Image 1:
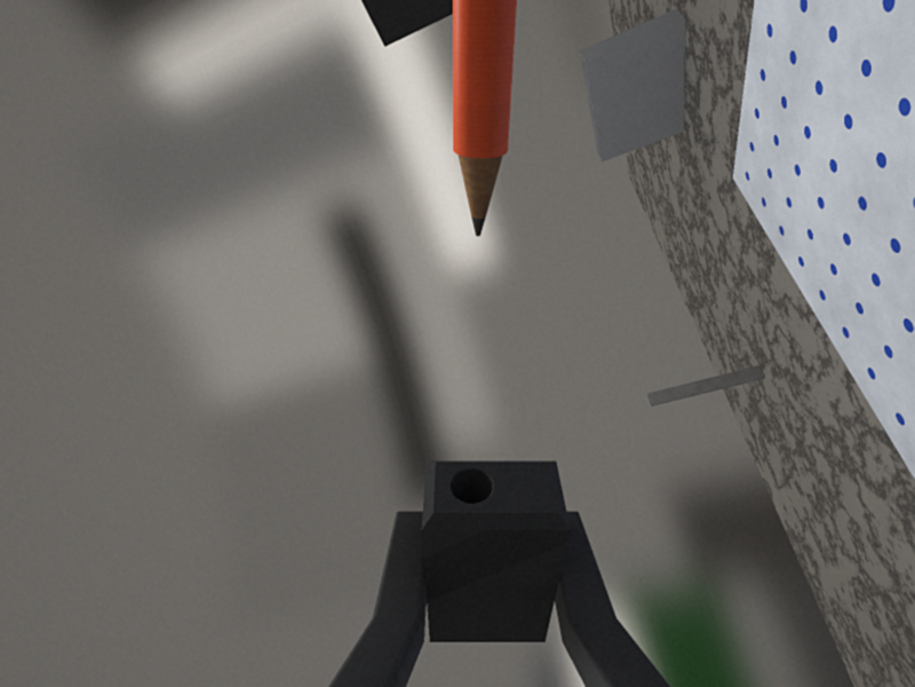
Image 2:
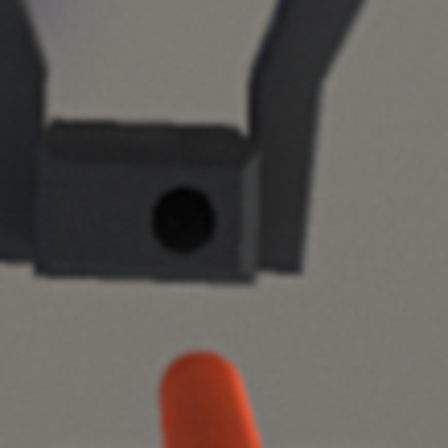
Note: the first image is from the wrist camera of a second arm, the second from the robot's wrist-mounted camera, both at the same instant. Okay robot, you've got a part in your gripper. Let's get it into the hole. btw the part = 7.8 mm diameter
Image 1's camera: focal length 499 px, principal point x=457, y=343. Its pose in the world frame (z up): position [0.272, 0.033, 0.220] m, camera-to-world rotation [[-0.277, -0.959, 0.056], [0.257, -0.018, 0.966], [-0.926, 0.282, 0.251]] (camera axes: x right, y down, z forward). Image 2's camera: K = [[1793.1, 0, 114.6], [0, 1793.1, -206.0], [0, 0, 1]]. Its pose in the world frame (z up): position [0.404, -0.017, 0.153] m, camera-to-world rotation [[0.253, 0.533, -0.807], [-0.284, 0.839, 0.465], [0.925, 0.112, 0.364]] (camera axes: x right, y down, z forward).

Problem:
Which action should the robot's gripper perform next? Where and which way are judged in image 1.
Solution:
Shift the part 7.8 mm closer to the camera. Then slide it straight in.
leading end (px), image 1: x=478, y=235
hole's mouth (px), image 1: x=471, y=485
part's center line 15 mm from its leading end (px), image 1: x=480, y=135
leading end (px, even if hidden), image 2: x=194, y=365
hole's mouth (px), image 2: x=182, y=219
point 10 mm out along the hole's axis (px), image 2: x=185, y=230
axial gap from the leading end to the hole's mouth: 51.2 mm
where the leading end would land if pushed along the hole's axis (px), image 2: x=178, y=282
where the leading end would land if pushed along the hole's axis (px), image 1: x=472, y=455
